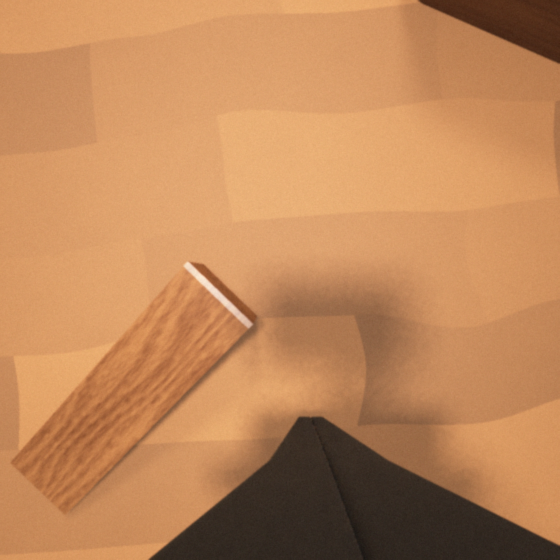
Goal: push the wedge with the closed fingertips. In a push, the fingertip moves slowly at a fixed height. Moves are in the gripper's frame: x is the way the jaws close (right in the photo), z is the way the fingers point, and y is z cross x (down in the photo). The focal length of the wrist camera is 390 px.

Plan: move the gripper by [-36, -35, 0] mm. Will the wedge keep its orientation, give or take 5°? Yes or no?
No

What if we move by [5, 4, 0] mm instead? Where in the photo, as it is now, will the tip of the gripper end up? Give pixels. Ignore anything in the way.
[324, 448]
